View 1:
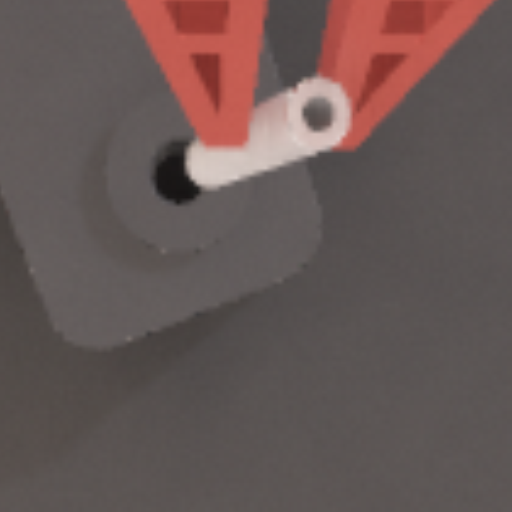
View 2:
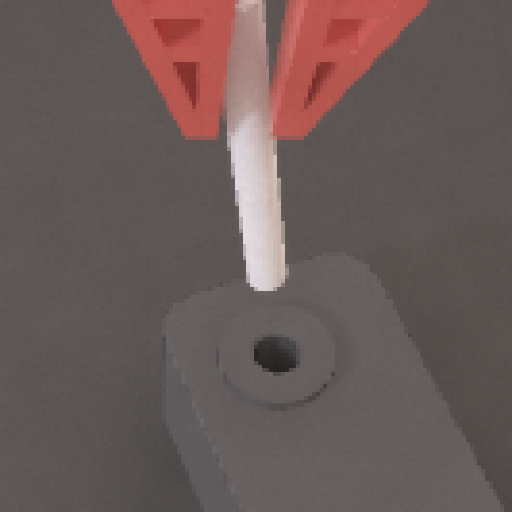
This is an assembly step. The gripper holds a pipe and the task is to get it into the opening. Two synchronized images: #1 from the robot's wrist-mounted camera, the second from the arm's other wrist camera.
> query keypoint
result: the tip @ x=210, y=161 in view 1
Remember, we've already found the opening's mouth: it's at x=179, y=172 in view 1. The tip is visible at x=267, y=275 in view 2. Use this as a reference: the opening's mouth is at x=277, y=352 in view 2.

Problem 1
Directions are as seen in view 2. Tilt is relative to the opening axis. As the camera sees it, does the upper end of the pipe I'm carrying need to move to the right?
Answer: Yes
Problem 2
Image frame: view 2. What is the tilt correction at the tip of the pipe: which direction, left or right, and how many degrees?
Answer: Left, 10°
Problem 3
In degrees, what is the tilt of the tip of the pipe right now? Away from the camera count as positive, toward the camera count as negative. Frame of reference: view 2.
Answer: +2°
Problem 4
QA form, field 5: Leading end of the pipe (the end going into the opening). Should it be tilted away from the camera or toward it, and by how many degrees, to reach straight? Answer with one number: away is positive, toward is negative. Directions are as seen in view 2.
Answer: -2°
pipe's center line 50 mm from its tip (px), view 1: x=312, y=116
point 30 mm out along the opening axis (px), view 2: x=298, y=238
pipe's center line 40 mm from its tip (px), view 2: x=244, y=75
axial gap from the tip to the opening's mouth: 21.1 mm
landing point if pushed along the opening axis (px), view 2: x=255, y=351
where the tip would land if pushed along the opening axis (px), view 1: x=207, y=172
